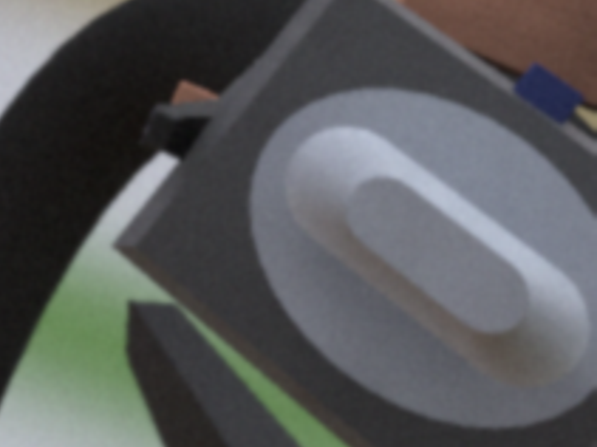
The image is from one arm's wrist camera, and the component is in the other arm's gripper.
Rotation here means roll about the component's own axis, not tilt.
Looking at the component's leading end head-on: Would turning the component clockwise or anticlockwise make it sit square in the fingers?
Anticlockwise

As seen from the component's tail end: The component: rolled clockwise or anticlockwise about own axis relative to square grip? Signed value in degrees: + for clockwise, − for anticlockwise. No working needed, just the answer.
-15

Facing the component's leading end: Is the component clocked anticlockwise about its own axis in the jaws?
No
